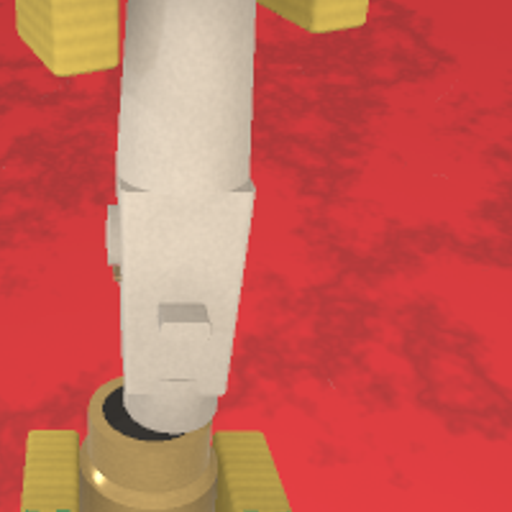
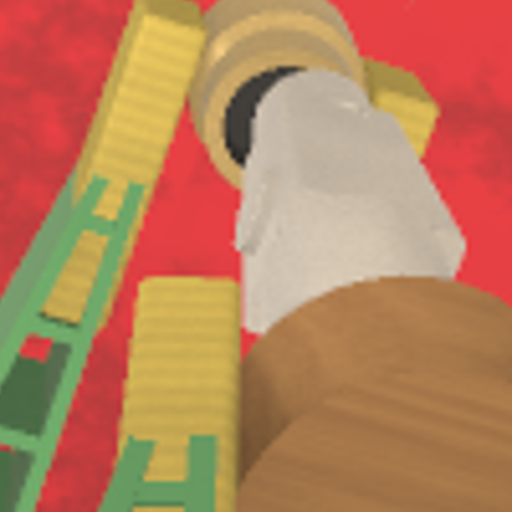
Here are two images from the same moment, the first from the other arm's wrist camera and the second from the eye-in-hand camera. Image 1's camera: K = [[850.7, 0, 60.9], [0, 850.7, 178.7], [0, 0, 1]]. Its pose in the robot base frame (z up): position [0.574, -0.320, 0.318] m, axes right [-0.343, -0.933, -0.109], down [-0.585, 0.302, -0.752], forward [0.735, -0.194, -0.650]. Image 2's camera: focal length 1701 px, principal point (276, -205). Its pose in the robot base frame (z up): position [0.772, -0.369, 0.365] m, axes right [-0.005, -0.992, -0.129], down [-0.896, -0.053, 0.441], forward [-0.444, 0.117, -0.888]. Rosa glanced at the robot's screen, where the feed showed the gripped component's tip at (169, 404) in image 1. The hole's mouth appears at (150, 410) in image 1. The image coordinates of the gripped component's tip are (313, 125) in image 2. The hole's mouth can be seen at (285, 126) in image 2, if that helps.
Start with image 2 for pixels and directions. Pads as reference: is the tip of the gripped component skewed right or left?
left
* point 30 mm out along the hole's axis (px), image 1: (157, 238)
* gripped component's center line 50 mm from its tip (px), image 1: (185, 101)
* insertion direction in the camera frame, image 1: [0.00, 0.92, 0.38]
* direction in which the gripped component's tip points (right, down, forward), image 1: [0.00, 0.92, 0.38]
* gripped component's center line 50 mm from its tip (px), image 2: (368, 335)
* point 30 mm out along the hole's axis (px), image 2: (309, 238)
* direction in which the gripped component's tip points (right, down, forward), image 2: [-0.08, -0.19, 0.98]
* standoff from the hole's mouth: 0.2 mm
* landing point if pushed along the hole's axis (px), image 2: (313, 125)
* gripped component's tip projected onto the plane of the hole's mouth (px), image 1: (169, 405)
